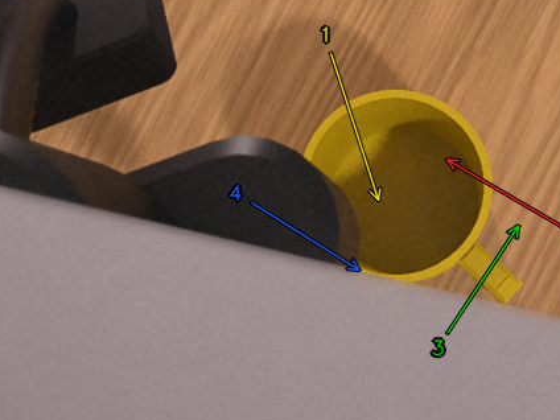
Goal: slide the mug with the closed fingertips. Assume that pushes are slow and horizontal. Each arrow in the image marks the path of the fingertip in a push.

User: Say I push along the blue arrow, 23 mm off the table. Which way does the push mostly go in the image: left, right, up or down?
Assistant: right

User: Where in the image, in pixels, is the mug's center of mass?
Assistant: (410, 204)

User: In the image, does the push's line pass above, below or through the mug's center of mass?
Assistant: Below it

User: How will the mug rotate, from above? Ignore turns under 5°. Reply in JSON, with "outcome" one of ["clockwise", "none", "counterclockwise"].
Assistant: {"outcome": "counterclockwise"}
